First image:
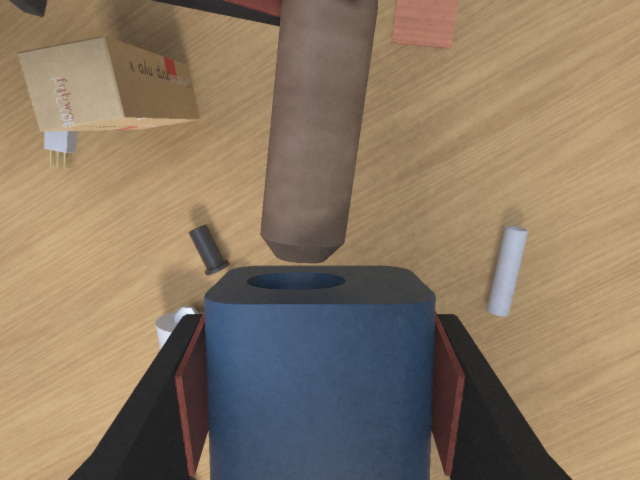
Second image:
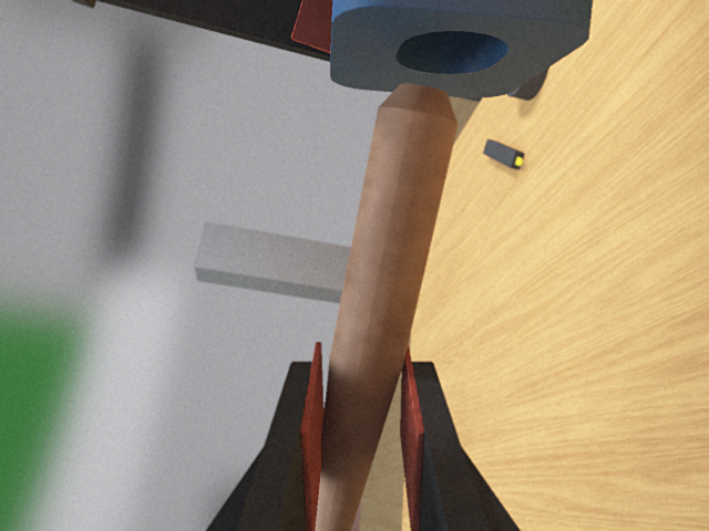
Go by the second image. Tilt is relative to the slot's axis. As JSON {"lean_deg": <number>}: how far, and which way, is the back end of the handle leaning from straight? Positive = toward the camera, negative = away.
{"lean_deg": -5.6}

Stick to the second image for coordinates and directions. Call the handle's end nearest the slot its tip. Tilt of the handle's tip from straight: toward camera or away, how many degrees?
Toward, 5.6°

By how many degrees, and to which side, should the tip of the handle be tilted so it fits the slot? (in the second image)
8.2° to the left

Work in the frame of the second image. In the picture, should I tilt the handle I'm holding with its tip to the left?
Yes

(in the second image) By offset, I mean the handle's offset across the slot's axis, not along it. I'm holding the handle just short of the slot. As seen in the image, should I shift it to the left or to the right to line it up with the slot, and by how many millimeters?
To the right, 3.4 mm
